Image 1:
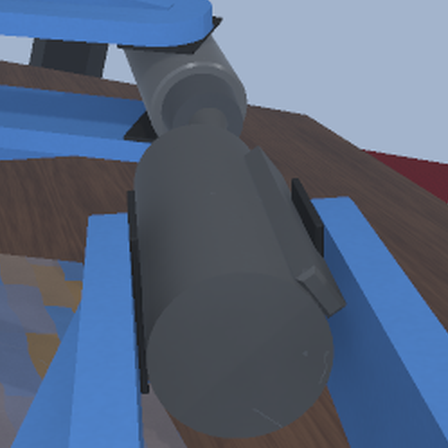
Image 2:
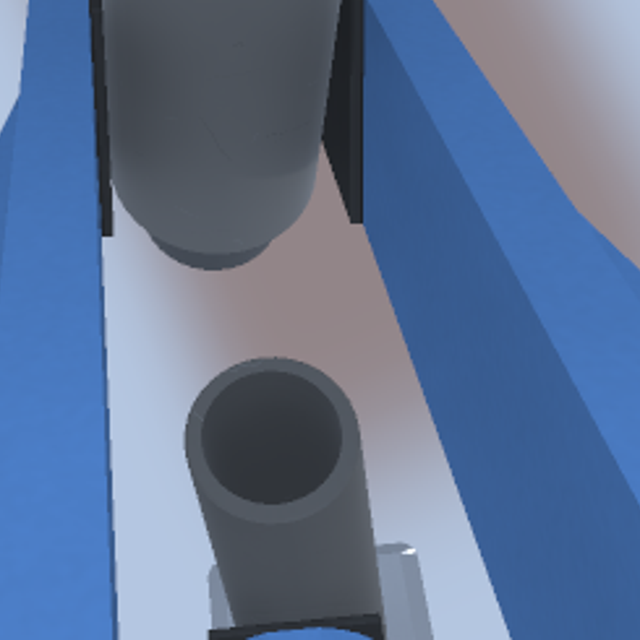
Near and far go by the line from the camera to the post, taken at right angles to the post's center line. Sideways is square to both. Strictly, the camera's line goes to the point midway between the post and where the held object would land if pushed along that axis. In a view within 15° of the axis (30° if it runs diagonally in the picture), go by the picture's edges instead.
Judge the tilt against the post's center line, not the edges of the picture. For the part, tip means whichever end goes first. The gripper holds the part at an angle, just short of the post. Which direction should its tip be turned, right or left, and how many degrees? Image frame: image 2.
Right, 9 degrees

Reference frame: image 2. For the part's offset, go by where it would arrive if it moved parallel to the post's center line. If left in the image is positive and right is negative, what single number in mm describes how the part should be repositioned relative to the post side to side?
+8 mm

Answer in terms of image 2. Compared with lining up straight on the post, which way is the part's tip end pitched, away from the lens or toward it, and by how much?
Away from the lens, 5°

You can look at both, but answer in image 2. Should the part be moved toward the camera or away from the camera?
away from the camera
